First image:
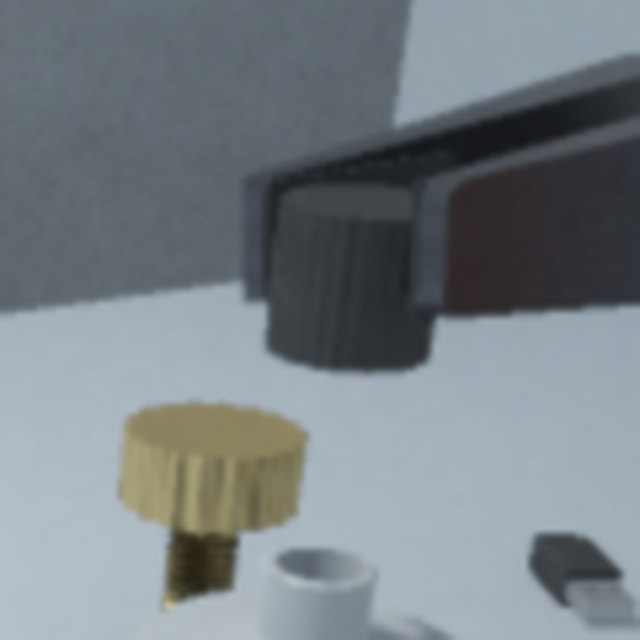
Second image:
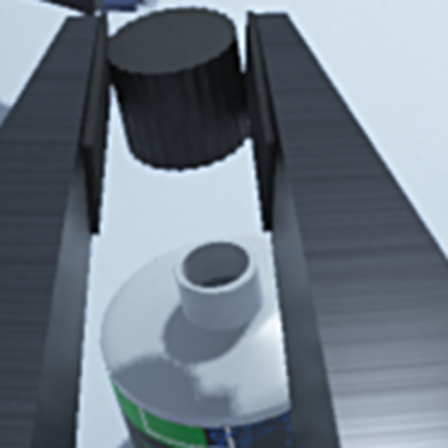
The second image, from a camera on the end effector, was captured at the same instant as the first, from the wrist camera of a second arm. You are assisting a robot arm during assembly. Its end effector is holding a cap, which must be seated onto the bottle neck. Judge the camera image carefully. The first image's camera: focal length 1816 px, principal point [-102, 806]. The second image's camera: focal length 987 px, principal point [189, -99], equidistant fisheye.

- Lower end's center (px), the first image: [346, 350]
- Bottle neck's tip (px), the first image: [320, 564]
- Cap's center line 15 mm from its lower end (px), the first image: [360, 245]
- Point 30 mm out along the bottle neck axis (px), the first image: [348, 373]
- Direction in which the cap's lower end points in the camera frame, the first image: [-0.01, 0.87, 0.50]
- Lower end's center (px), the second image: [189, 133]
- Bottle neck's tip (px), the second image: [215, 264]
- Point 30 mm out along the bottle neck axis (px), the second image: [191, 150]
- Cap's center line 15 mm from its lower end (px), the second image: [175, 66]
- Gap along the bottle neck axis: 0.0334 m
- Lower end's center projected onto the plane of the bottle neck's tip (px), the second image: [216, 261]
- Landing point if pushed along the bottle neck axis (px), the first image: [315, 565]

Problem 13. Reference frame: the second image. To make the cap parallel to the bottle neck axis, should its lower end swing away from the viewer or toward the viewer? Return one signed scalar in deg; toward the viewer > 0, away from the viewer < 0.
-0.4

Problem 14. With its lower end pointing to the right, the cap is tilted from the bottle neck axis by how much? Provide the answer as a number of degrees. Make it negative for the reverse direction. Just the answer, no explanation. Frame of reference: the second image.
-0.1
